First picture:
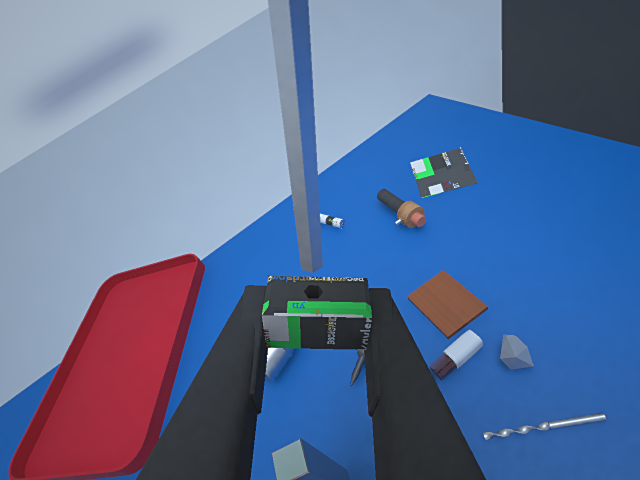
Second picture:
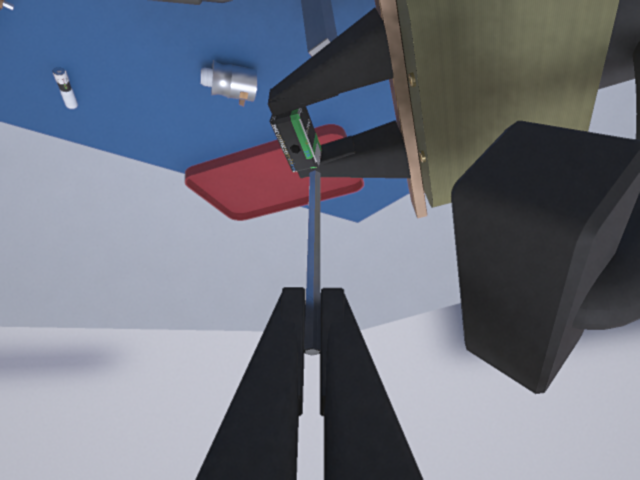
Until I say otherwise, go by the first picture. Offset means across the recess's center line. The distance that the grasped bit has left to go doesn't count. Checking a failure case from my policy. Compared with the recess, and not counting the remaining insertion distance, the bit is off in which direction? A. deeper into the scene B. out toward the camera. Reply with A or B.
B
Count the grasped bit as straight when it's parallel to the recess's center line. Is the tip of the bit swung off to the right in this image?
Yes.
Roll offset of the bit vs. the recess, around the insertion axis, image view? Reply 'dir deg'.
cw 21.7
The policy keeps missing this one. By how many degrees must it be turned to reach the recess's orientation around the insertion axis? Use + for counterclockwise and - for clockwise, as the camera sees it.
21.7°
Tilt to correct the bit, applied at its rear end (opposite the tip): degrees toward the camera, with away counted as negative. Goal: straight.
-4.8°
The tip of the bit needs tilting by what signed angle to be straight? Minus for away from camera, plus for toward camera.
+4.8°
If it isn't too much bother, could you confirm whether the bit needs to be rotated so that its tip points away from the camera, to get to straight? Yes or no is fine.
No
